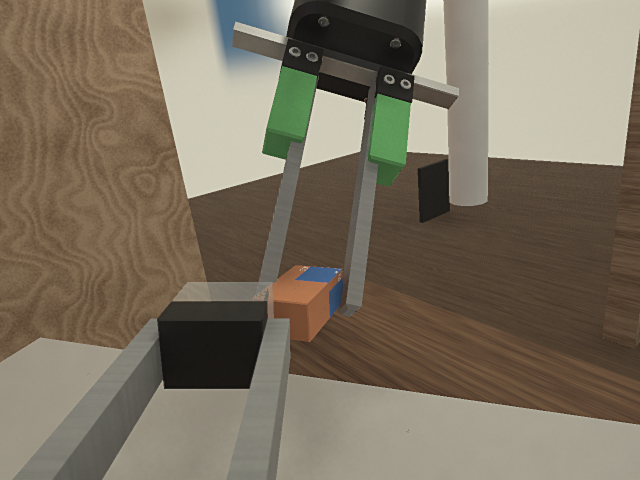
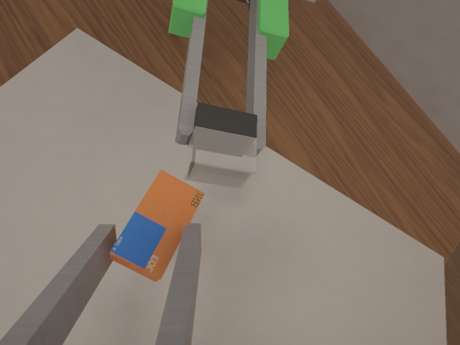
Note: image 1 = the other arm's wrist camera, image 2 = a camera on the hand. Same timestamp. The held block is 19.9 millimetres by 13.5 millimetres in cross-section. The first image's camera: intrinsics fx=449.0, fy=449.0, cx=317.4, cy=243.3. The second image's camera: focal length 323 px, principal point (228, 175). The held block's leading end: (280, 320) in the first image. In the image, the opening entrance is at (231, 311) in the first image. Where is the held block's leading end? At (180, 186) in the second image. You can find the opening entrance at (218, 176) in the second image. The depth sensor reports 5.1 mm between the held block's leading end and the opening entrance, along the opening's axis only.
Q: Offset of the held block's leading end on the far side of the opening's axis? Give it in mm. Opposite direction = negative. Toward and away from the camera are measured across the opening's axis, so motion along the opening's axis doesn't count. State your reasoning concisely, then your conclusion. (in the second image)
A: The second image: tip at (180, 186), opening at (218, 176)
The first image: tip at (280, 320), opening at (231, 311)
Let g be the gap along the axis, d the offset away from the second image's camera, and s the offset to the right in the second image
s ≈ -15.4 mm
In the second image it looks 5.5 mm out along the axis: 0.92 g + 0.39 d + 0.02 s = 5.5
In the first image it looks 3.6 mm out along the axis: 0.43 g - 0.86 d - 0.25 s = 3.6
Solving: g = 5.1 mm, d = 2.8 mm
Answer: 2.8
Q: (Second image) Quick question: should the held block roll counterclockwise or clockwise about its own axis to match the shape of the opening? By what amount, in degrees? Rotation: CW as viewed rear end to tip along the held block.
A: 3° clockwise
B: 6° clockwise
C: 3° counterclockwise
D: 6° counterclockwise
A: C
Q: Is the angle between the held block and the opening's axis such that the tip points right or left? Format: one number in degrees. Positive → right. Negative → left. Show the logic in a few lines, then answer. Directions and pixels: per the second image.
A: Tip at (180, 186)
30 mm back along its center line: (143, 252)
If it were straight, that would be at (171, 260)
The difference has a component of 28.1 px left
At about 2.7 px/mm, that's 28.1 / 2.7 = 10.4 mm
Its rear end leans asin(10.4 / 30) = 20° that way, so its tip points right
Answer: 20
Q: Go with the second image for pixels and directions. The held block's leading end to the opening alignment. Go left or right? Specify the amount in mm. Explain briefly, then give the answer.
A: Tip at (180, 186), opening at (218, 176)
Gap along the axis ≈ 5.1 mm
Pushed straight in, it lands at (181, 175)
Its miss has a component of 36.7 px left
Scale that way ≈ 2.39 px/mm
Offset = 36.7 / 2.39 = 15.4 mm
Answer: Right, 15.4 mm
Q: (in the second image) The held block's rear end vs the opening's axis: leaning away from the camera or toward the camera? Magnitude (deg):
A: Toward, 4°
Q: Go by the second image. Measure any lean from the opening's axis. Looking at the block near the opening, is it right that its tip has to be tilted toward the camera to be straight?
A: Yes
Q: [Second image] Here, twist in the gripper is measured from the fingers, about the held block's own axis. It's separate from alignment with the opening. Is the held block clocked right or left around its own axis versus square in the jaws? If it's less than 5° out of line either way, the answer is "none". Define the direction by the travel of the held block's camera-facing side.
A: Right
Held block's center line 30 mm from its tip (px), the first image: (313, 288)
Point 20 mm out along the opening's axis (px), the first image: (242, 288)
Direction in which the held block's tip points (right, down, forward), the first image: [-0.35, 0.26, -0.90]
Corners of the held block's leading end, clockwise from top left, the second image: (161, 169), (203, 193), (196, 202), (157, 181)
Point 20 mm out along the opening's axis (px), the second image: (214, 223)
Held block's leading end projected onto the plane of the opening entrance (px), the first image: (279, 326)
